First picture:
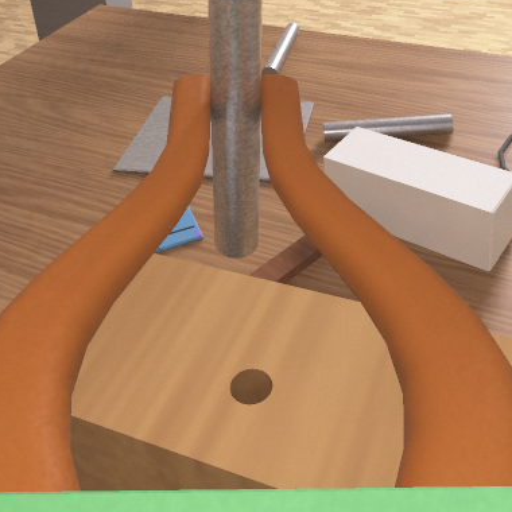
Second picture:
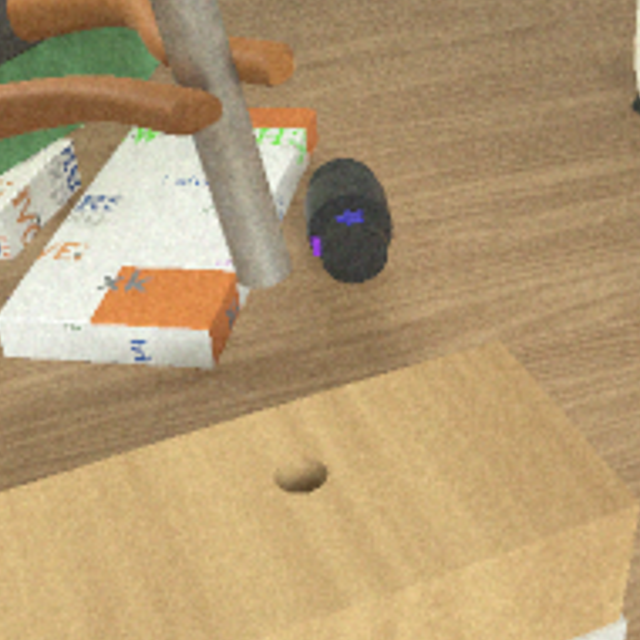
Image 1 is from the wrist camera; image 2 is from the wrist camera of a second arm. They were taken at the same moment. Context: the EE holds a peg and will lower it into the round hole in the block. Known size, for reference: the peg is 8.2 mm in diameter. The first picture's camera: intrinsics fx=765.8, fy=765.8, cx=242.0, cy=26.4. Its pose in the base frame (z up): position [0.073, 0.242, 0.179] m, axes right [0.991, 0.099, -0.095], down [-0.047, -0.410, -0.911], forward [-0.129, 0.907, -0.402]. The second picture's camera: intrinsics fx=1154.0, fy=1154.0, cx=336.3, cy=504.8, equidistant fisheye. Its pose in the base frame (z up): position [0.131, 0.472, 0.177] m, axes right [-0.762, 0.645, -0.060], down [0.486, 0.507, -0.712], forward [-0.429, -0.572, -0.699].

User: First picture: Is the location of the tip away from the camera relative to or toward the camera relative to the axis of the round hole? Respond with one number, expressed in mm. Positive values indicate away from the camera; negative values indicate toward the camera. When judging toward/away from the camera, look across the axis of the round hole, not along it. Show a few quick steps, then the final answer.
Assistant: The first picture: tip at (236, 241), round hole at (251, 386)
The second picture: tip at (264, 272), round hole at (300, 475)
Let g be the gap along the axis, d the offset away from the first picture's camera, and s the offset to the right in the first picture
s ≈ 0.7 mm
In the first picture it looks 24.5 mm out along the axis: 0.66 g + 0.75 d = 24.5
In the second picture it looks 29.8 mm out along the axis: 0.73 g - 0.48 d - 0.48 s = 29.8
Solving: g = 39.8 mm, d = -2.3 mm
=> -2.3

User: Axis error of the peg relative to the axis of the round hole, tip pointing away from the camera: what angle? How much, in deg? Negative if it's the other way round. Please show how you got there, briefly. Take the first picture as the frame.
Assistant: If it were straight, the peg would be seen about 51° from end-on
It's seen about 44° from end-on
Its top leans 51 - 44 = 7° toward the camera, so its tip points away from the camera
=> 7

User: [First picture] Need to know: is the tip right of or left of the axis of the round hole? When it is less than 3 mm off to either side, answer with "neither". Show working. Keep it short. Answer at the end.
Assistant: Tip at (236, 241), round hole at (251, 386)
Gap along the axis ≈ 39.6 mm
Pushed straight in, it lands at (255, 394)
Its miss has a component of 3.1 px right
Scale that way ≈ 4.82 px/mm
Offset = 3.1 / 4.82 = 0.6 mm
=> neither

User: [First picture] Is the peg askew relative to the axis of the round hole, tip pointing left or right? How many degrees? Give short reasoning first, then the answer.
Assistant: Tip at (236, 241)
30 mm back along its center line: (235, 111)
If it were straight, that would be at (219, 100)
The difference has a component of 14.9 px right
At about 5.97 px/mm, that's 14.9 / 5.97 = 2.5 mm
Its top leans asin(2.5 / 30) = 5° that way, so its tip points left
=> left, 5°
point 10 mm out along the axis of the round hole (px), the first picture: (246, 350)
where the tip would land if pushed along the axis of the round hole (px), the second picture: (288, 472)

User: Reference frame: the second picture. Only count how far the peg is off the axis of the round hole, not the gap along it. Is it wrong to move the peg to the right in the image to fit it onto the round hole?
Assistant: No
